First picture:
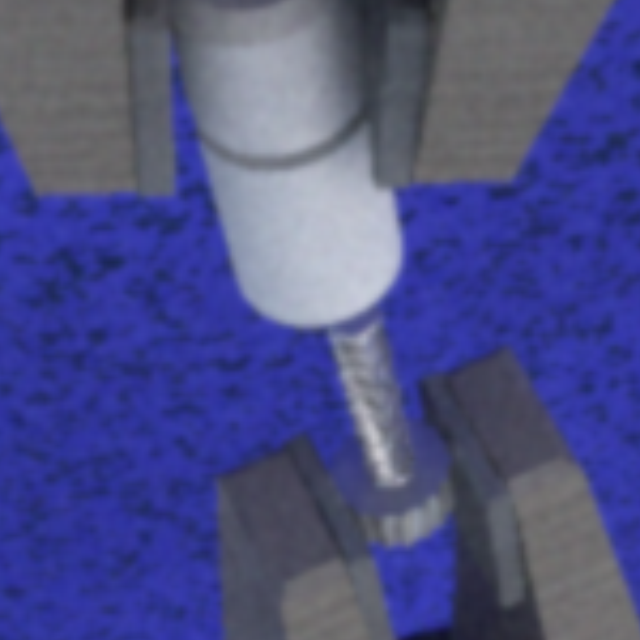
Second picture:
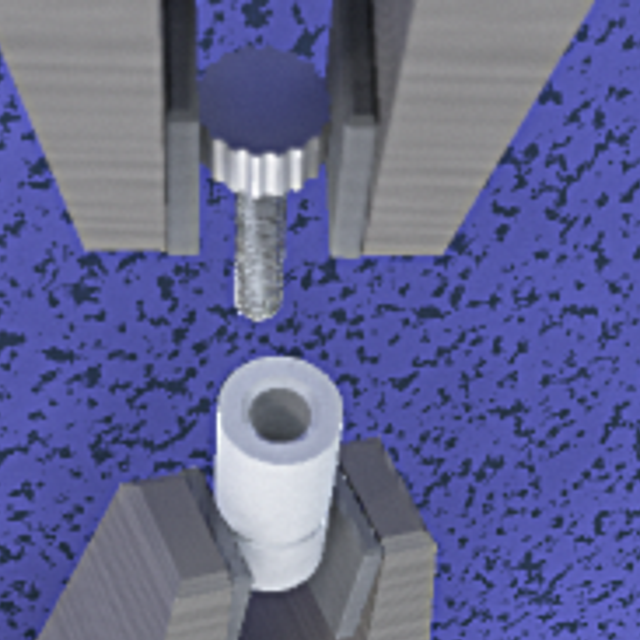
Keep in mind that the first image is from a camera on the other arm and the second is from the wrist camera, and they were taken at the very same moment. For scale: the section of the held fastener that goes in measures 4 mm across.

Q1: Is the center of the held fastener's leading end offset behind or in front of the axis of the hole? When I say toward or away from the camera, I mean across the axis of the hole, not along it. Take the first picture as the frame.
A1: Behind

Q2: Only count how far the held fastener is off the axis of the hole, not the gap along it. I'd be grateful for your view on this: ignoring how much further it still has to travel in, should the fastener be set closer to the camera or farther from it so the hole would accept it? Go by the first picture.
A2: closer

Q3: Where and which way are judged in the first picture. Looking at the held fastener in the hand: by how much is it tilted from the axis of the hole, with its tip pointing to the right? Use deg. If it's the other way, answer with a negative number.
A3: -1
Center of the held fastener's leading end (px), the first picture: (353, 315)
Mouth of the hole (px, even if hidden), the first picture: (318, 257)
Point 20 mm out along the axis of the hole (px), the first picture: (360, 445)
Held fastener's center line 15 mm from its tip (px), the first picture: (384, 443)
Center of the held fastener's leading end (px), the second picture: (258, 300)
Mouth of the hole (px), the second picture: (280, 410)
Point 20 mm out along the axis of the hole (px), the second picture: (294, 259)
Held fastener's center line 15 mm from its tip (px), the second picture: (261, 170)
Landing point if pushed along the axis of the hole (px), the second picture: (253, 376)
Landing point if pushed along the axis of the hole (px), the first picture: (331, 208)

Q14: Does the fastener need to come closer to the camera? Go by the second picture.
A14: Yes.

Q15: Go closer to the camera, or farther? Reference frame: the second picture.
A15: Closer.
